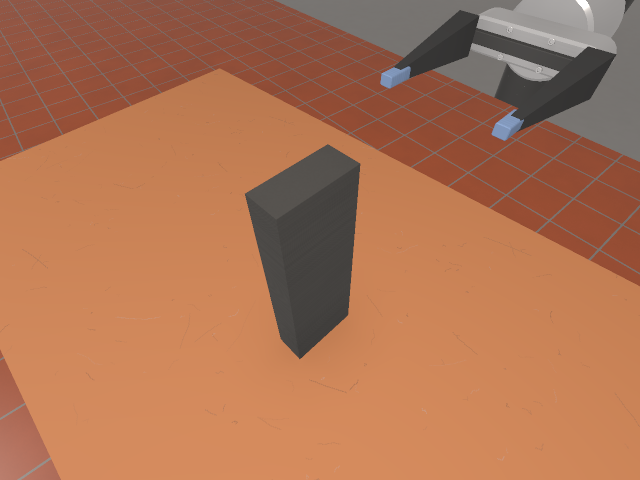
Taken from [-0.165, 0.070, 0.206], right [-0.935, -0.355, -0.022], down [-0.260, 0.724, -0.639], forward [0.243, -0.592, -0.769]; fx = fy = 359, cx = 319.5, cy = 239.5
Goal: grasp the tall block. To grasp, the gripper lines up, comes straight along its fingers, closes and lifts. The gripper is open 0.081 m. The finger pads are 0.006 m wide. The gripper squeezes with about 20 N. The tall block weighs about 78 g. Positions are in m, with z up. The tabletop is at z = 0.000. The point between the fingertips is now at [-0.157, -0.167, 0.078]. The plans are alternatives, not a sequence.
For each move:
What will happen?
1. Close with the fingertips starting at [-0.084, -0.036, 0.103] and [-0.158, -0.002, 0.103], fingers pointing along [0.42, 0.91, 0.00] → It's held firmly, and lifts cleanly.
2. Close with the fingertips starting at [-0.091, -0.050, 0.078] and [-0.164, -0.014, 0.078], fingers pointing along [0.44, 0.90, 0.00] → It's held firmly, and lifts cleanly.
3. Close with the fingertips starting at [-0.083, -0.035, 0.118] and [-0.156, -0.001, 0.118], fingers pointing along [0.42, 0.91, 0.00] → It's held firmly, and lifts cleanly.
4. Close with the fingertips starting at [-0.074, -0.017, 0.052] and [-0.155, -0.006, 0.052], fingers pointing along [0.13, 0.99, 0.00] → It's held firmly, and lifts cleanly.
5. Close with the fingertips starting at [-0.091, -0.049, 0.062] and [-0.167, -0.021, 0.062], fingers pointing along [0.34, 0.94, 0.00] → It's held firmly, and lifts cleanly.
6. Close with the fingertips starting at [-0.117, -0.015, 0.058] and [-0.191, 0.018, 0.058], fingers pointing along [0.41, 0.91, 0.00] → A finger hits the tall block on the way in.
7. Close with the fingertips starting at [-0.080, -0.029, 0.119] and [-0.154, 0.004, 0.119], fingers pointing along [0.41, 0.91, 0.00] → It's held firmly, and lifts cleanly.
